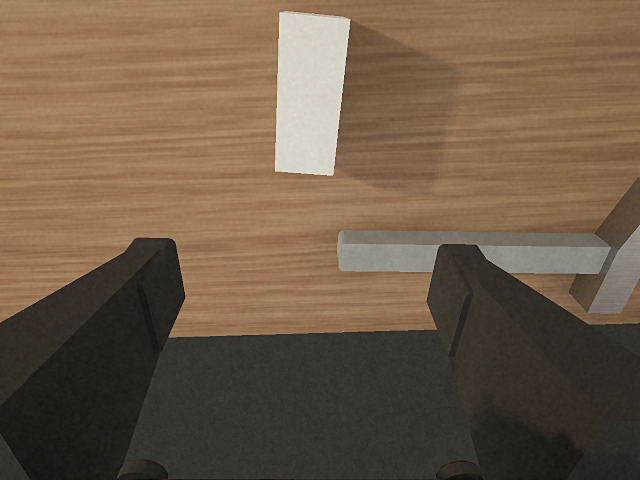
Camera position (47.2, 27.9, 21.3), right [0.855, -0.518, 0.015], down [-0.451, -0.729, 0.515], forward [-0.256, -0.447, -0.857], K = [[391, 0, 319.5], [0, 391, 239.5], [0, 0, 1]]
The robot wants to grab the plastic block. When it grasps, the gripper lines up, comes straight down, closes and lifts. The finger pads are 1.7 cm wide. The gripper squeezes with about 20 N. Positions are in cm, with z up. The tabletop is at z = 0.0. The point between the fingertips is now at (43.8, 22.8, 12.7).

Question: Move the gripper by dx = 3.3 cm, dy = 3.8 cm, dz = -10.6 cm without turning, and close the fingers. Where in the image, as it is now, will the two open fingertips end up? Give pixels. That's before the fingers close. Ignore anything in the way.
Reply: (251, 33) and (405, 39)

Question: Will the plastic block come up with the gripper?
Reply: Yes.

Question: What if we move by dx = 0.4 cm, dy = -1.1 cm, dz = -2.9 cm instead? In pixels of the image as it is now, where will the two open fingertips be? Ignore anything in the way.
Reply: (235, 237) and (432, 241)

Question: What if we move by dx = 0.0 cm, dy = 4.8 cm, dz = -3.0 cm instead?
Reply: (94, 86) and (337, 94)
